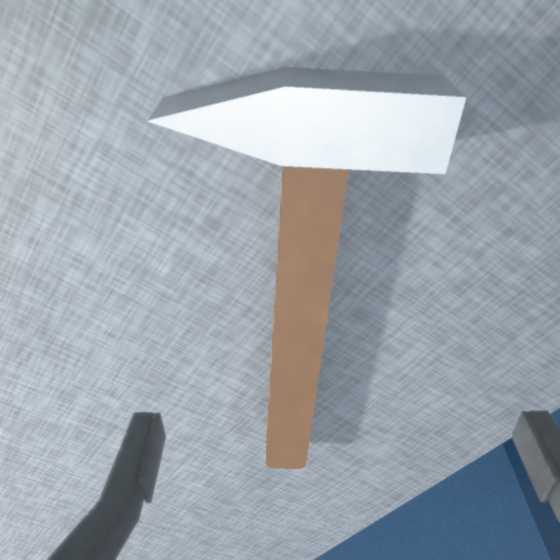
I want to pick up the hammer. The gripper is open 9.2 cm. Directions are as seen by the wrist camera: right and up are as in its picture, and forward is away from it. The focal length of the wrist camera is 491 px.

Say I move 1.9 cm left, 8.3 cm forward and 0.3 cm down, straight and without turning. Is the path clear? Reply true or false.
true
